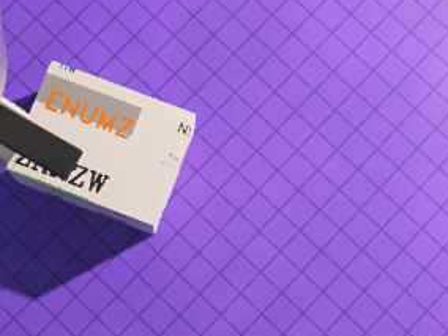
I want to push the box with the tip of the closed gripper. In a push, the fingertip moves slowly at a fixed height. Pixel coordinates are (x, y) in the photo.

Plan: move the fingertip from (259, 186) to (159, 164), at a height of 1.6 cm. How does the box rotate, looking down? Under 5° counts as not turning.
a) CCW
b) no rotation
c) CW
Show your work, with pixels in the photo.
In the photo, it goes mostly left.
The center of mass is at (104, 150).
The push's line passes through the center of mass.
Pushing left, through the center of mass, slides it with almost no turn.
Answer: b
